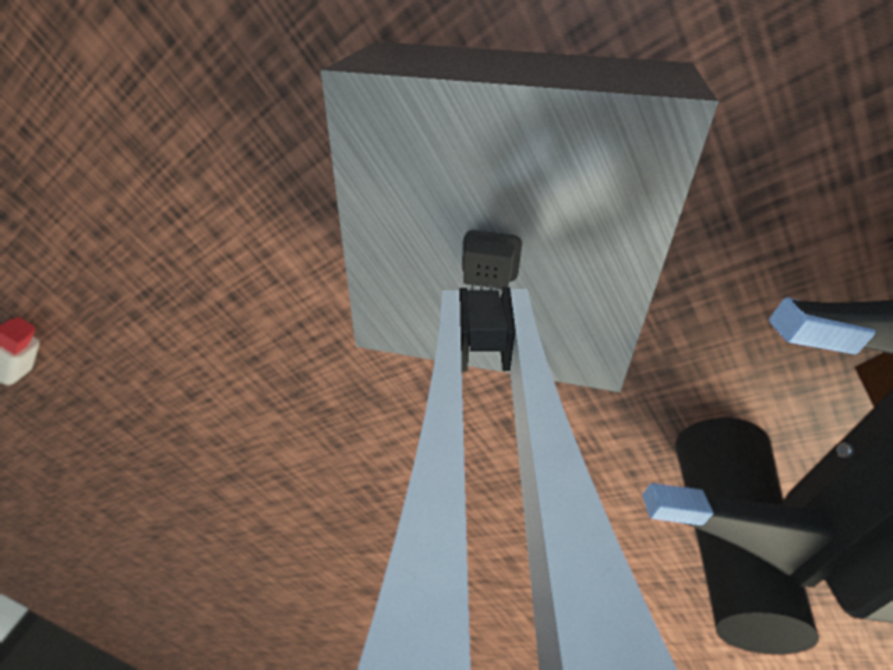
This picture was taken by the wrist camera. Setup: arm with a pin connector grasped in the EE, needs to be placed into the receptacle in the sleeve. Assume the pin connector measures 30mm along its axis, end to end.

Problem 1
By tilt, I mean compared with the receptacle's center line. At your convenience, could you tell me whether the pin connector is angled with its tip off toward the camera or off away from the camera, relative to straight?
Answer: Away
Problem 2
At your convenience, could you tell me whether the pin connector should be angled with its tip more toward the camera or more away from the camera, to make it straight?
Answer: Toward
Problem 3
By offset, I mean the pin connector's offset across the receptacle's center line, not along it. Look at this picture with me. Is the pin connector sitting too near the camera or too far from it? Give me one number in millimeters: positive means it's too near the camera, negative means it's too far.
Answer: -1 mm
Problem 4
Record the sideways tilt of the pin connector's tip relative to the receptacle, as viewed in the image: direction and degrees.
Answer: Left, 10.1°
